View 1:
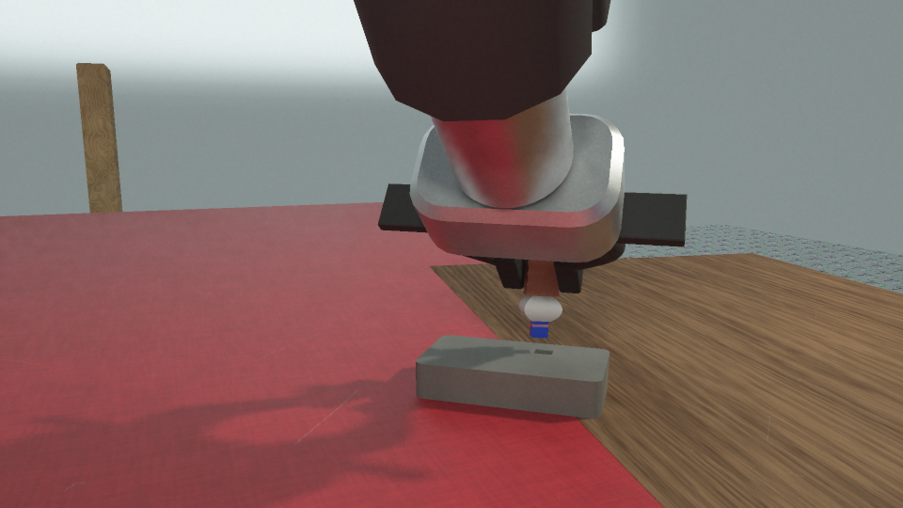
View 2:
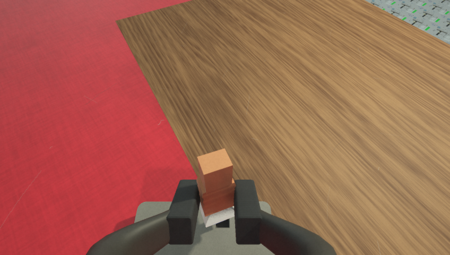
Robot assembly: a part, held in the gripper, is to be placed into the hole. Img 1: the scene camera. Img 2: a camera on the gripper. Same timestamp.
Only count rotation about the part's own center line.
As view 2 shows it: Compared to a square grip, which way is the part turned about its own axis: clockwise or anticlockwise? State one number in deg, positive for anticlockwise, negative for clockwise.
+21.3
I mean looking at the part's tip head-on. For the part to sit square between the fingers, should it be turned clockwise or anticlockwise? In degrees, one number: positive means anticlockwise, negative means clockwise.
+21.3
